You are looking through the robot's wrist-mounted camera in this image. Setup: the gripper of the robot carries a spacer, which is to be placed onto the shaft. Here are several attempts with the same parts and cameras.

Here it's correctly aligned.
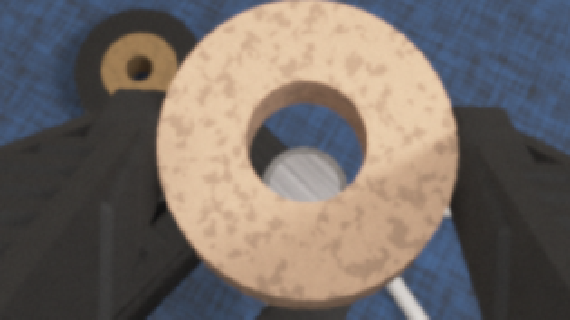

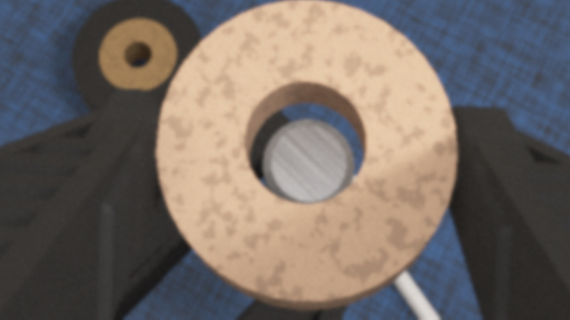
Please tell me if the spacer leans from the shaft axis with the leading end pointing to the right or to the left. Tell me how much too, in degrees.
Right, 1.4°

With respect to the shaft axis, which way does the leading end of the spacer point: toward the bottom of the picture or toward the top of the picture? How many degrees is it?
Up, 0.6°

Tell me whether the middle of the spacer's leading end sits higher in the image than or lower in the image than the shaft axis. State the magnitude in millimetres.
Lower, 1.8 mm
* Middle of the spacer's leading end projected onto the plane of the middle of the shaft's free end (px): (305, 176)
